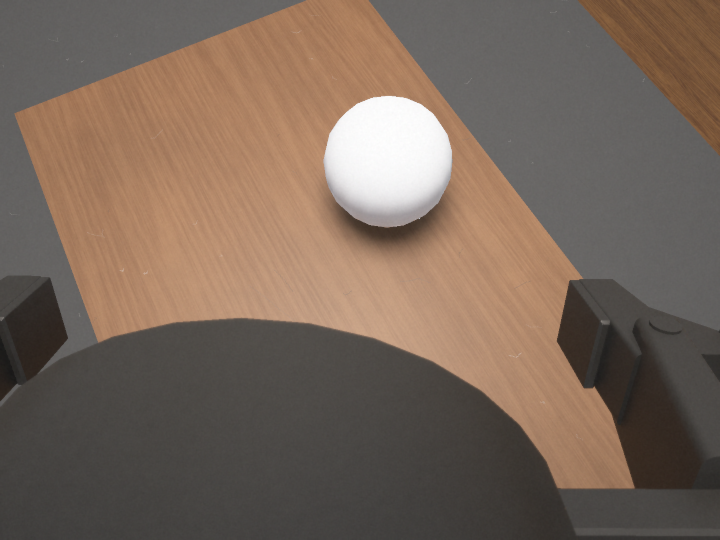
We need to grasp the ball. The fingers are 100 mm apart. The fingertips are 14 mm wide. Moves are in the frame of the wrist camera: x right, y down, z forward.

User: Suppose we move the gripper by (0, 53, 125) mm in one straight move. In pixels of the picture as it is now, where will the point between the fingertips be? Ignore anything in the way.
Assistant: (337, 409)

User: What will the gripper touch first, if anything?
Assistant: Nothing
